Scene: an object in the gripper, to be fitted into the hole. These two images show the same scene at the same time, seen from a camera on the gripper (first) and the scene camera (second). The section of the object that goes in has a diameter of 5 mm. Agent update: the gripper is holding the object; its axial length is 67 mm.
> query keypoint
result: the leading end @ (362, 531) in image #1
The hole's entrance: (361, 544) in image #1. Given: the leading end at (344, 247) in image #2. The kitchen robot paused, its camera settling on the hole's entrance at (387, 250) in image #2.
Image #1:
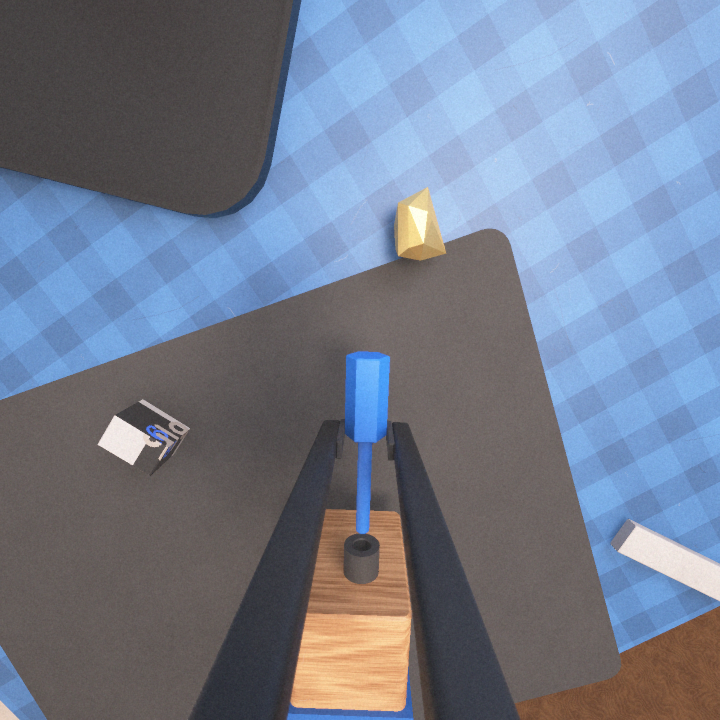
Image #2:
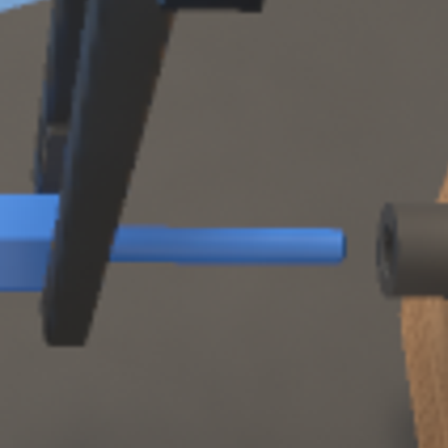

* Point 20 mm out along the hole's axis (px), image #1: (363, 496)
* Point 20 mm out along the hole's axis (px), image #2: (242, 248)
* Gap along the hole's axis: 6 mm
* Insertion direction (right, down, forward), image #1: [-0.03, 0.98, 0.20]
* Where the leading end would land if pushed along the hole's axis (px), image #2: (388, 247)
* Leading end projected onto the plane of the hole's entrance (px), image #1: (361, 545)

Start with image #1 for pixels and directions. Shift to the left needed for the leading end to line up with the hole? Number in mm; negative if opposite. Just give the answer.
0
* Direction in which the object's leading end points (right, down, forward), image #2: [1.00, 0.01, -0.01]
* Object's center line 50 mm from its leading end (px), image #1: (366, 402)

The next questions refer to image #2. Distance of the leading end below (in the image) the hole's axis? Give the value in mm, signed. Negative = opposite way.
0
